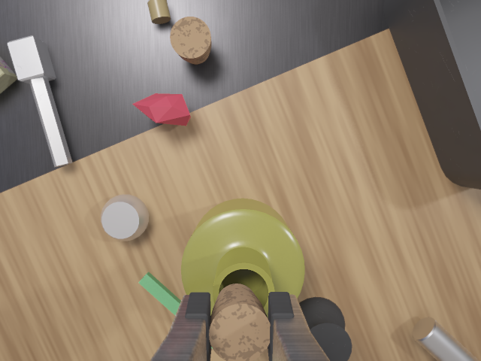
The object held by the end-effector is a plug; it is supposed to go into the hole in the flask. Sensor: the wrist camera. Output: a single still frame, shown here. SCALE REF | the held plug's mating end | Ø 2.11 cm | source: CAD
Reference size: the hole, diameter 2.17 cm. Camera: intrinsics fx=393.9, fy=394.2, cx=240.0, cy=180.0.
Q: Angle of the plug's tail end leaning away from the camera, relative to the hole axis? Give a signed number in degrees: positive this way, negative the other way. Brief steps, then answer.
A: If it were straight, the plug would be seen about 22° from end-on
It's seen about 23° from end-on
Its tail end leans 23 - 22 = 1° away from the camera, so its leading end points toward the camera
So: 1
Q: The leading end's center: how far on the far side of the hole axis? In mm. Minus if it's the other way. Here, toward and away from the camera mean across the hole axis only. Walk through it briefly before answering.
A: Leading end at [236, 302], hole at [243, 293]
Gap along the axis ≈ 5.1 mm
Pushed straight in, it lands at [236, 298]
Its miss has a component of 4.9 px away from the camera
Scale that way ≈ 2.23 px/mm
Offset = 4.9 / 2.23 = 2.2 mm
So: 2.2
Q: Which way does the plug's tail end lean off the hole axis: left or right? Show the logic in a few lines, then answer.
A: Leading end at [236, 302]
20 mm back along its center line: [239, 324]
If it were straight, that would be at [235, 323]
The difference has a component of 3.2 px right
At about 2.67 px/mm, that's 3.2 / 2.67 = 1.2 mm
Its tail end leans asin(1.2 / 20) = 3° that way, so its leading end points left
So: Right
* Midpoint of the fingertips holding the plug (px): [239, 320]
